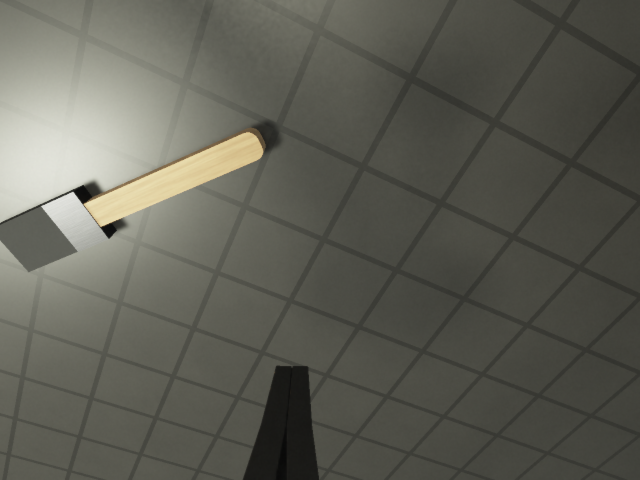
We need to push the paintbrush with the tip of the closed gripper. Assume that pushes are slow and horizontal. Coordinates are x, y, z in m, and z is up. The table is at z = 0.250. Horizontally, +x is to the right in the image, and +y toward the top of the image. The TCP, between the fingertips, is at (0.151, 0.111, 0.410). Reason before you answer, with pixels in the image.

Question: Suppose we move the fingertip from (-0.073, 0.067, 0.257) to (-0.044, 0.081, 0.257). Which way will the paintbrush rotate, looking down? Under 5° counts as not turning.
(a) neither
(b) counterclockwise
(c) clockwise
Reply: Center of mass: (108, 206)
Path: (0, 262) to (34, 245)
The line of the push goes through the center of mass.
That leaves almost no lever to turn it.
Answer: a
